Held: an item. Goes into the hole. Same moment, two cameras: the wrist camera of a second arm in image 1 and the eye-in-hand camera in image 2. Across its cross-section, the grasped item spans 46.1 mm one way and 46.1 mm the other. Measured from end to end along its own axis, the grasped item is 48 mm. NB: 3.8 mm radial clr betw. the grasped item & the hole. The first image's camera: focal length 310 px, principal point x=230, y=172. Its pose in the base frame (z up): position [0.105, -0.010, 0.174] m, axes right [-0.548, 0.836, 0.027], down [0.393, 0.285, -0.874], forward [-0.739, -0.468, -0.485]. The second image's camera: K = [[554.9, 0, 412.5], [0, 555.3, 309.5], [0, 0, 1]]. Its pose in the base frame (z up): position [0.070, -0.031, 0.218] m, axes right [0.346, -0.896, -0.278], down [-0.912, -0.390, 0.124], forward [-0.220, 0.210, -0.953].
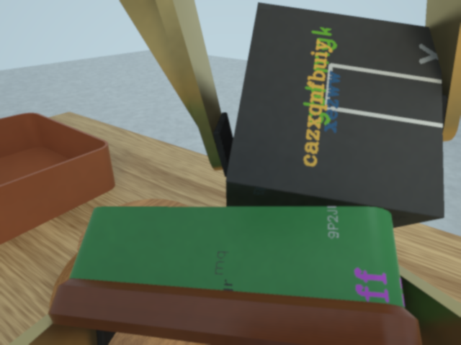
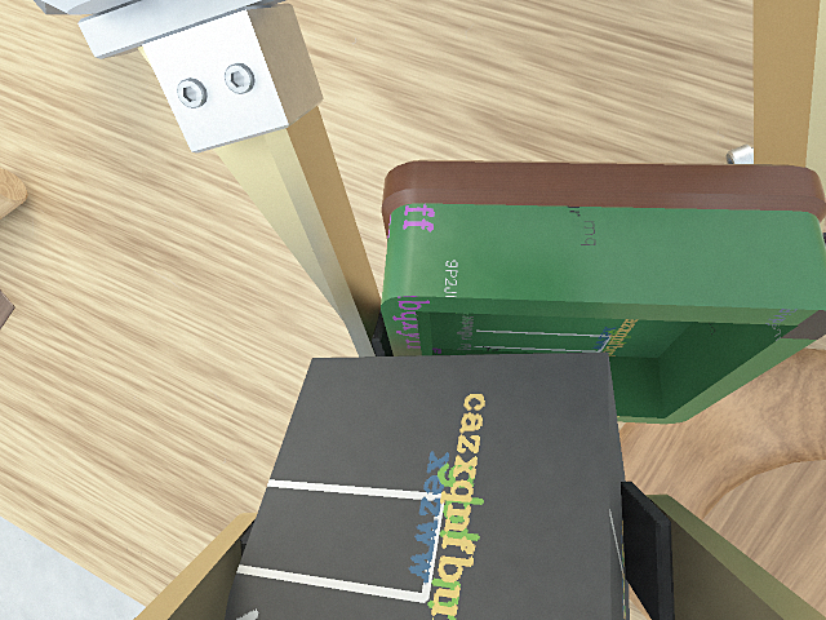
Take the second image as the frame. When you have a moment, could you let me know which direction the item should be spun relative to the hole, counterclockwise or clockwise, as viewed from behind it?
Clockwise
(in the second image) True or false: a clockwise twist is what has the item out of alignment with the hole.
False
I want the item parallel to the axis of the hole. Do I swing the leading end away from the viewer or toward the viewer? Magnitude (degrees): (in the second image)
toward, 12°
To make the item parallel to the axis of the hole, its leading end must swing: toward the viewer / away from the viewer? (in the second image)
toward
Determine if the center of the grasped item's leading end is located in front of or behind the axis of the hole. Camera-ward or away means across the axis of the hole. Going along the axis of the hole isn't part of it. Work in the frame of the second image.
in front
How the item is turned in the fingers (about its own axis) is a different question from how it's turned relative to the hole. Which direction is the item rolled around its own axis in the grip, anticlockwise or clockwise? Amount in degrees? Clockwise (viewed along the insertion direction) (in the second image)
anticlockwise, 15°
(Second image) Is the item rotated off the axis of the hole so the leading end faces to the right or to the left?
right
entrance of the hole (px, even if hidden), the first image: x=250, y=251
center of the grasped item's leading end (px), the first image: x=306, y=215
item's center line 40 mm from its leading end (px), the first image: x=319, y=91
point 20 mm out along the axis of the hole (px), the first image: x=255, y=189
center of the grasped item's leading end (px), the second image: x=481, y=424
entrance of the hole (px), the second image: x=566, y=376
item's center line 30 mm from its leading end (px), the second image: x=457, y=610
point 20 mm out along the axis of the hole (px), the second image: x=571, y=487
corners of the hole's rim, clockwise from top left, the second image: x=415, y=311, x=798, y=325, x=664, y=418, x=429, y=406
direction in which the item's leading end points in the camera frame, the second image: [0.19, -0.80, 0.57]
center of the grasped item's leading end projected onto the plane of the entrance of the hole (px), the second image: x=482, y=369
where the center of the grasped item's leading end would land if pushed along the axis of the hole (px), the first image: x=306, y=252
